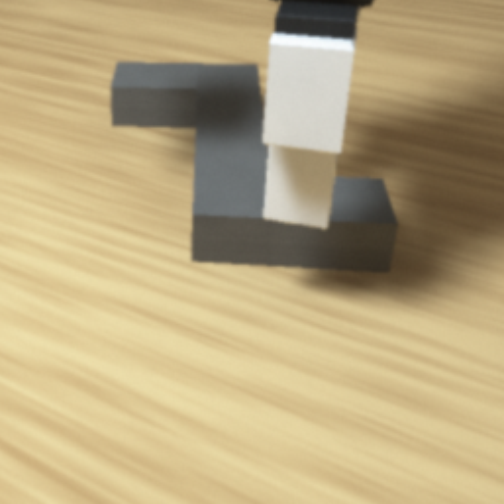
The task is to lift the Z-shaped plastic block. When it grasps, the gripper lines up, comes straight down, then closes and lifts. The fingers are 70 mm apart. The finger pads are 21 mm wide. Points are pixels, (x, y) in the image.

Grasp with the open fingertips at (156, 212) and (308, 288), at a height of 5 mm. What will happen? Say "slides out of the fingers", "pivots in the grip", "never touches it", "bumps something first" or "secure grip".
slides out of the fingers
